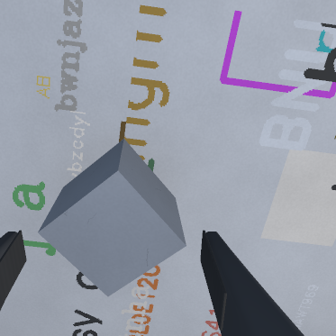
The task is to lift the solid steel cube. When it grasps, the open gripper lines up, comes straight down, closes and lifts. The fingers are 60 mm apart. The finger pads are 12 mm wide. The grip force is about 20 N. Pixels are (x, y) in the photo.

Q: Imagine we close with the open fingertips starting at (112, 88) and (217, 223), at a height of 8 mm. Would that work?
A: No.
